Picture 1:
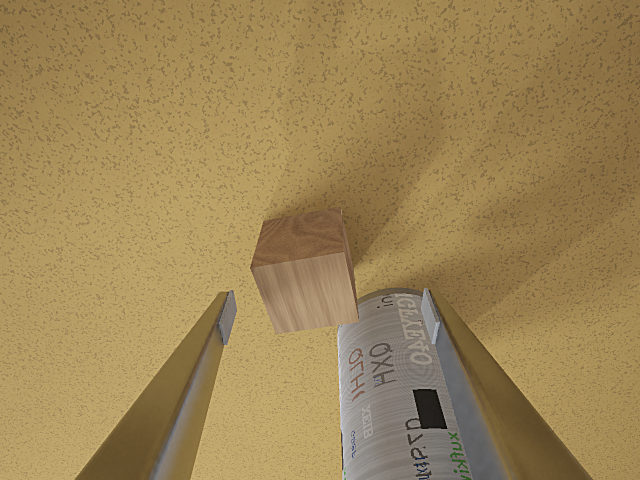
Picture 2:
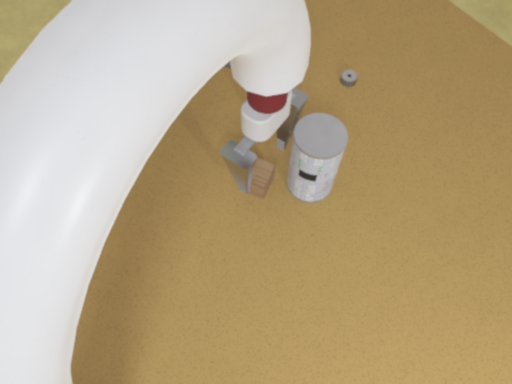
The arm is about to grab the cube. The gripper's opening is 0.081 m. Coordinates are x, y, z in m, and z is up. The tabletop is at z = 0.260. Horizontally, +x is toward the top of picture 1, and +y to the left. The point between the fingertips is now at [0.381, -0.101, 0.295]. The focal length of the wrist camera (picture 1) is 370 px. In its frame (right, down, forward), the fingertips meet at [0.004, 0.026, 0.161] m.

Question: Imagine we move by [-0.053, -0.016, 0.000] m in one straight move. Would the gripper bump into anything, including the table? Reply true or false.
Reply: true
